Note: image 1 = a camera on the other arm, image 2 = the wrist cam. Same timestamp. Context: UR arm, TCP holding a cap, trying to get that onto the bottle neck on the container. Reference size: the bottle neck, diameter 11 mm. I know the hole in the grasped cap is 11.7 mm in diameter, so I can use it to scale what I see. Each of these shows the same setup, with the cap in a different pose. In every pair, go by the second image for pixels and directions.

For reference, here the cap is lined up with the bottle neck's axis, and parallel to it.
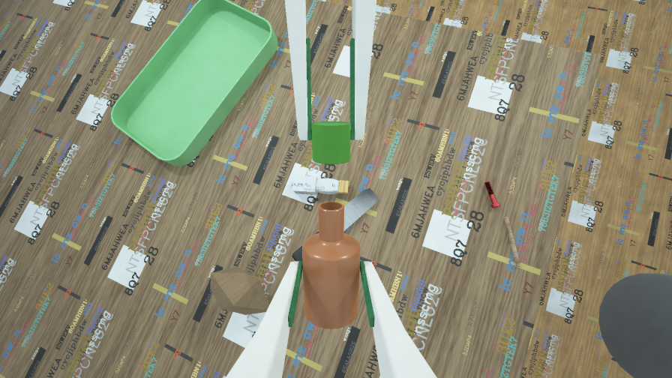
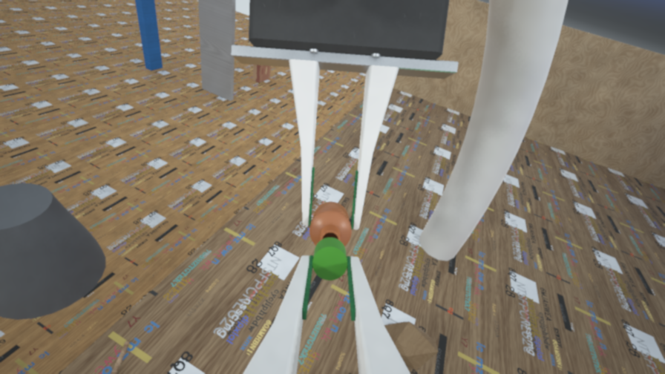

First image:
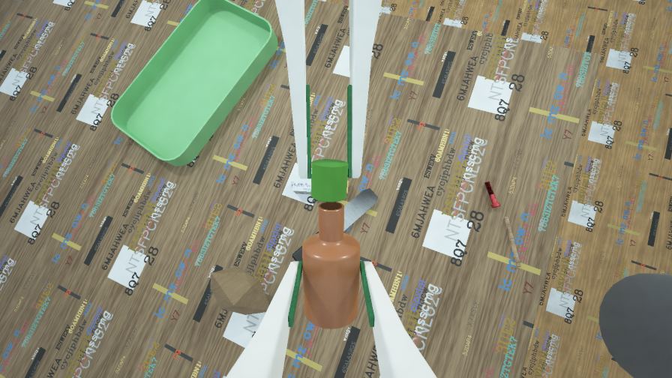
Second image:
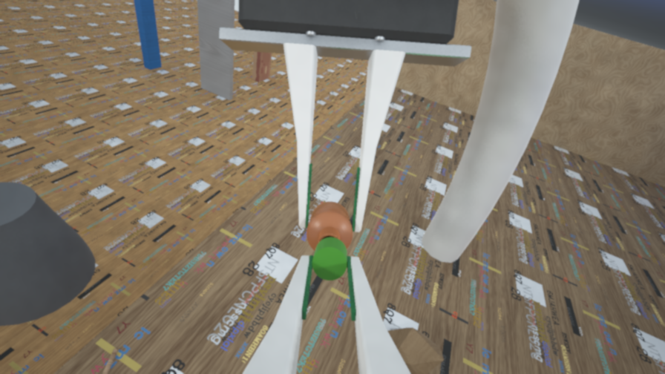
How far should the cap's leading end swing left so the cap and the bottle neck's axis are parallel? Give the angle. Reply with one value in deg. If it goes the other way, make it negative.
2
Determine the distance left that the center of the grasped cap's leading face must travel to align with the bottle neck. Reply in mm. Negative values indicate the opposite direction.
0.9
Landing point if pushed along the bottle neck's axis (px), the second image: [331, 249]

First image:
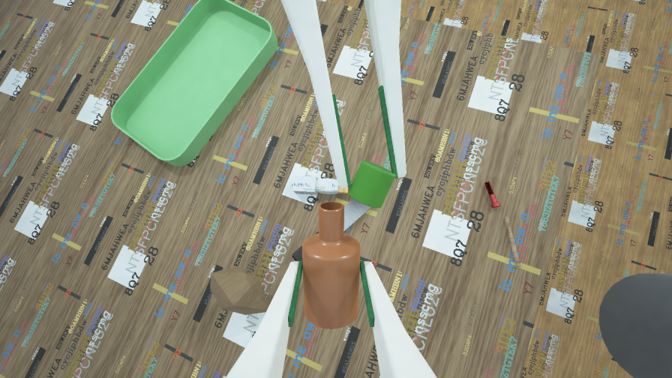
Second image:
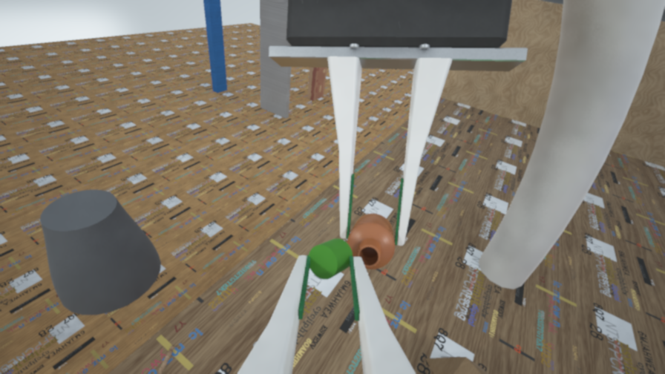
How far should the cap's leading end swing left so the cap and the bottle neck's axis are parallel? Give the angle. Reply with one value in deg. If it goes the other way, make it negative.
20
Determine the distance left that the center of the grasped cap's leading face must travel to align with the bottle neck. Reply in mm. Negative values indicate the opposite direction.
-13.6
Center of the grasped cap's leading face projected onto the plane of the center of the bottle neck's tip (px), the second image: [339, 252]

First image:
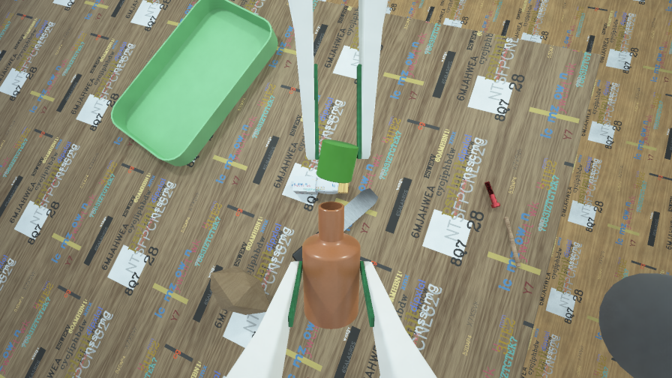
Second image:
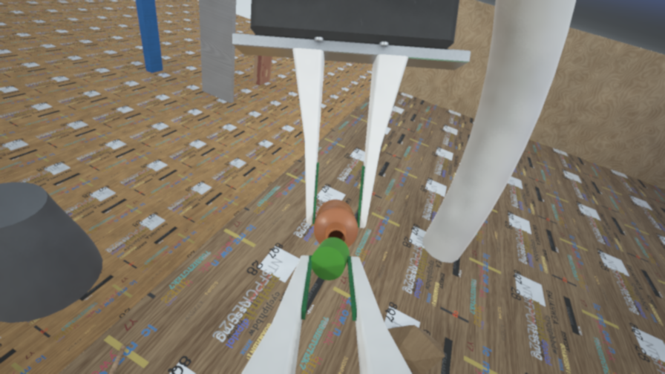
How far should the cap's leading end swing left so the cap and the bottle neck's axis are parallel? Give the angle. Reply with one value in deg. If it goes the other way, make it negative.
11
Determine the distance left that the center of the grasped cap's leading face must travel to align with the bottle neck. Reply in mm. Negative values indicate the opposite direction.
-1.5
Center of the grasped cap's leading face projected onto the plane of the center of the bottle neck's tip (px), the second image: [333, 245]

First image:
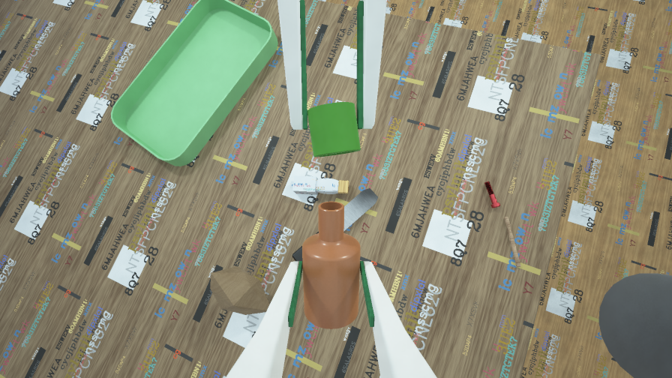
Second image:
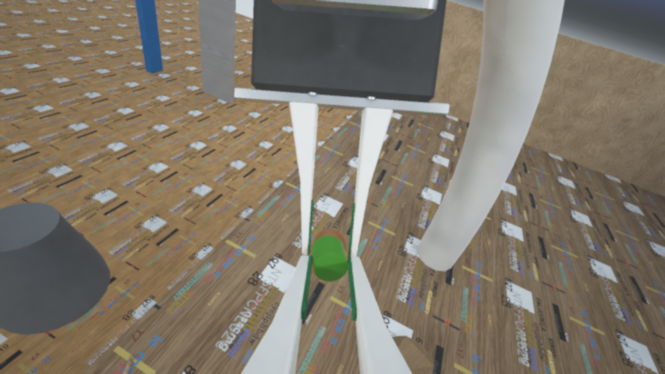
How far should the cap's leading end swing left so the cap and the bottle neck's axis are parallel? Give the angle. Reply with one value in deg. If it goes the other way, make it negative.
-8
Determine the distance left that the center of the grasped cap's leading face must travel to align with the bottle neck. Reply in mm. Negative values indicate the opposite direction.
-1.0
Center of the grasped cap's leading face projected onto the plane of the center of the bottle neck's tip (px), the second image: [328, 233]
